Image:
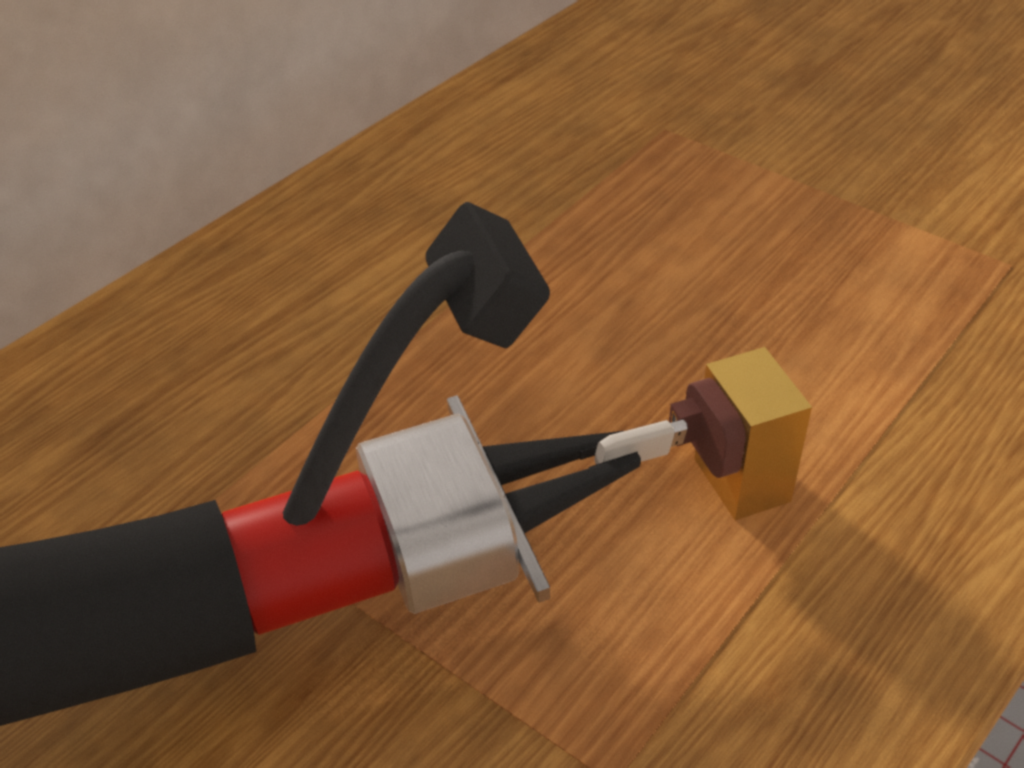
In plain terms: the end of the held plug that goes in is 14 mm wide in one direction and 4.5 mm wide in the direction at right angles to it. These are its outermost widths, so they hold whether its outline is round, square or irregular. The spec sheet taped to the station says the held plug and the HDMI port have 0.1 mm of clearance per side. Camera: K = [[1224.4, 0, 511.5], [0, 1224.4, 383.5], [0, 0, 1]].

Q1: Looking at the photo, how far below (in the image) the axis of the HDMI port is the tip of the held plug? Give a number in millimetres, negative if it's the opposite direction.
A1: 5.0
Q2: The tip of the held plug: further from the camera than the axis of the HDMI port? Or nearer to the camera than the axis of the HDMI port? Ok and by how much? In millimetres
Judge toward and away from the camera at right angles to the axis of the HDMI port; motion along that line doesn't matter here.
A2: 15.3 mm nearer
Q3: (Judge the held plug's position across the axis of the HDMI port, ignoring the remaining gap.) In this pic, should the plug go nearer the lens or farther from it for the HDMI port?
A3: Farther
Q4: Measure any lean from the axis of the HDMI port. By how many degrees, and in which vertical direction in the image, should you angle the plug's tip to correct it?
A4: 2° up
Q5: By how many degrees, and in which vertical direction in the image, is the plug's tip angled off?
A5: 2° down
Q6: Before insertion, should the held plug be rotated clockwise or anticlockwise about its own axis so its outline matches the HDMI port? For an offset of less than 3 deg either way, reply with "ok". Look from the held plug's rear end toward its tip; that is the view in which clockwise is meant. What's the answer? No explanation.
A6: ok
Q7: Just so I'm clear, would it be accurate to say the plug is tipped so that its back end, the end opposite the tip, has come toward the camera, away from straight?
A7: Yes
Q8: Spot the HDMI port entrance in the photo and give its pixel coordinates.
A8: (674, 425)
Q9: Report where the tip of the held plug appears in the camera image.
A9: (682, 433)
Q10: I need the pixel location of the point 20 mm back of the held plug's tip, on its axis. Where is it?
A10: (647, 442)
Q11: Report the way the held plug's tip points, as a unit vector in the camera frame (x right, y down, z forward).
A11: [0.89, -0.21, 0.41]
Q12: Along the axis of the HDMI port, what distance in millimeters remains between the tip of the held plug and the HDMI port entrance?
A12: 2.7 mm
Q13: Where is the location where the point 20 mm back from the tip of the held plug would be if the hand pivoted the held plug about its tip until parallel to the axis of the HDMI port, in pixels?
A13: (645, 444)
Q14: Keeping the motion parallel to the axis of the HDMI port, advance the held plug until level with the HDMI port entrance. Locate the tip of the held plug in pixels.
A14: (687, 431)
